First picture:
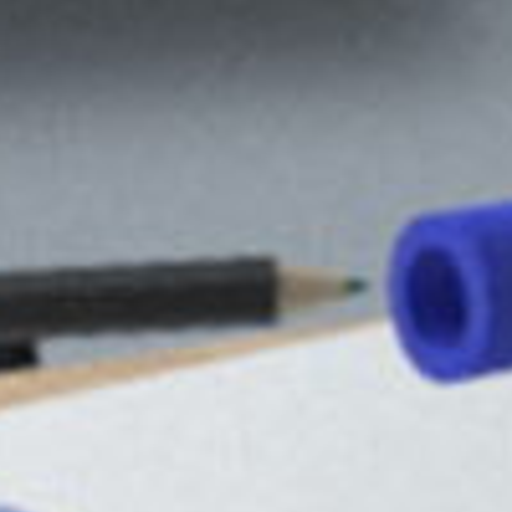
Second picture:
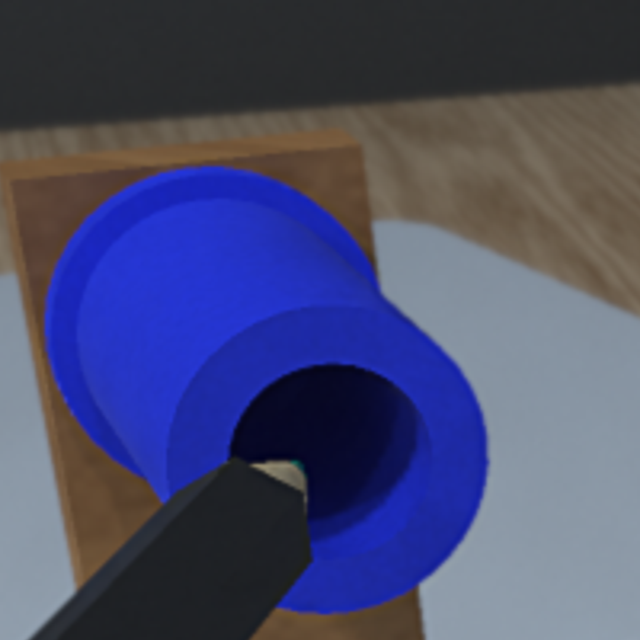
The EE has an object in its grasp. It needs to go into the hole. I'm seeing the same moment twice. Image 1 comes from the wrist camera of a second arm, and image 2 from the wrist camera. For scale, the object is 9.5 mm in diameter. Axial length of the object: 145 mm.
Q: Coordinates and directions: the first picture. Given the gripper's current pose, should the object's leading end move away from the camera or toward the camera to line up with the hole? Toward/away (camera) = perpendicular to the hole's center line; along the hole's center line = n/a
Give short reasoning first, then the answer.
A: The first picture: leading end at (367, 285), hole at (435, 300)
The second picture: leading end at (297, 468), hole at (332, 462)
Let g be the gap along the axis, d the offset away from the first picture's camera, and s the offset downward in the first picture
s ≈ -3.5 mm
In the first picture it looks 8.7 mm out along the axis: 0.82 g + 0.58 d = 8.7
In the second picture it looks -2.0 mm across the axis (right is positive): -0.94 d - 0.34 s = -2.0
Solving: g = 8.2 mm, d = 3.4 mm
Final answer: toward

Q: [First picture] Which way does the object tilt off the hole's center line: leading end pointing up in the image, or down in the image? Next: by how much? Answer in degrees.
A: down, 6 degrees

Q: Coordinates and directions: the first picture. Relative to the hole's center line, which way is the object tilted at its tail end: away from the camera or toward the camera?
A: away
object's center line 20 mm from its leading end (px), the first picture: (219, 294)
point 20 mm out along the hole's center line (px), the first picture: (311, 322)
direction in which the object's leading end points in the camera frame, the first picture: [1.00, -0.06, 0.02]
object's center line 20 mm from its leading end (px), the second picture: (207, 568)
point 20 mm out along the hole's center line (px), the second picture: (405, 547)
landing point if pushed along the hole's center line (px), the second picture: (270, 435)
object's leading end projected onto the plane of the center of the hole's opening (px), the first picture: (417, 277)

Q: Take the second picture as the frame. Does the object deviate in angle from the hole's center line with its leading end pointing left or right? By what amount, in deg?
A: right, 29 degrees
